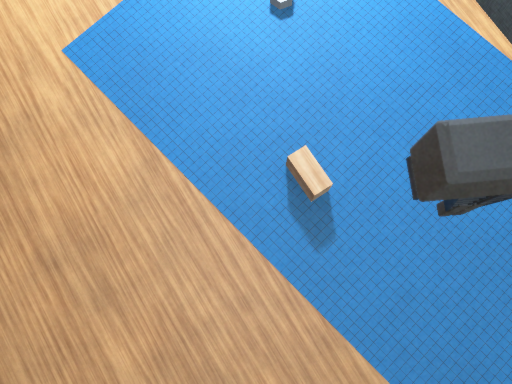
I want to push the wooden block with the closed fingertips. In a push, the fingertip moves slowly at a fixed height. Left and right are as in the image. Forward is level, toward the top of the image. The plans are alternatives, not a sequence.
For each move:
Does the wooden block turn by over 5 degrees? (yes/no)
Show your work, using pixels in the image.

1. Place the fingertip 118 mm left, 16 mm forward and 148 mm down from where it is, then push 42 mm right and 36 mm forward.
Center of mass: (308, 173)
Path: (274, 222) to (314, 187)
Looking along the push, its line passes 14 mm right of the center of mass.
Pushing on the right turns it counterclockwise.
Answer: yes

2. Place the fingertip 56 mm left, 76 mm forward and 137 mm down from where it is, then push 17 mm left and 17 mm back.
Center of mass: (308, 173)
Path: (334, 163) to (318, 179)
Looking along the push, its line passes 12 mm left of the center of mass.
Pushing on the left turns it clockwise.
Answer: yes

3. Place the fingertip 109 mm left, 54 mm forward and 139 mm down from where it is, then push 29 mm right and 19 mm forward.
Center of mass: (308, 173)
Path: (282, 183) to (310, 165)
Looking along the push, its line passes 6 mm left of the center of mass.
Pushing on the left turns it clockwise.
Answer: yes

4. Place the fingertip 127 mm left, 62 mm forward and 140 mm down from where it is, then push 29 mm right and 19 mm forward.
Center of mass: (308, 173)
Path: (264, 177) to (292, 159)
Looking along the push, its line passes 21 mm left of the center of mass.
Pushing on the left turns it clockwise.
Answer: yes

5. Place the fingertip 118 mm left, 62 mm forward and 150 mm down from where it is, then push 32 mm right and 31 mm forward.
Center of mass: (308, 173)
Path: (273, 178) to (304, 150)
Looking along the push, its line passes 22 mm left of the center of mass.
Pushing on the left turns it clockwise.
Answer: yes

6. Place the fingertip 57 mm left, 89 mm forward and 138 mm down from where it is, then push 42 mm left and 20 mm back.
Center of mass: (308, 173)
Path: (333, 150) to (292, 169)
Looking along the push, its line passes 10 mm right of the center of mass.
Pushing on the right turns it counterclockwise.
Answer: yes

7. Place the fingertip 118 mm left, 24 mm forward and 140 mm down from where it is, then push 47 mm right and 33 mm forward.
Center of mass: (308, 173)
Path: (274, 213) to (319, 182)
Looking along the push, its line passes 14 mm right of the center of mass.
Pushing on the right turns it counterclockwise.
Answer: yes

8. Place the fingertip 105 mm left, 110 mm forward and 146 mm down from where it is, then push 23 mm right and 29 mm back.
Center of mass: (308, 173)
Path: (285, 134) to (307, 160)
Looking along the push, its line passes 10 mm left of the center of mass.
Pushing on the left turns it clockwise.
Answer: yes
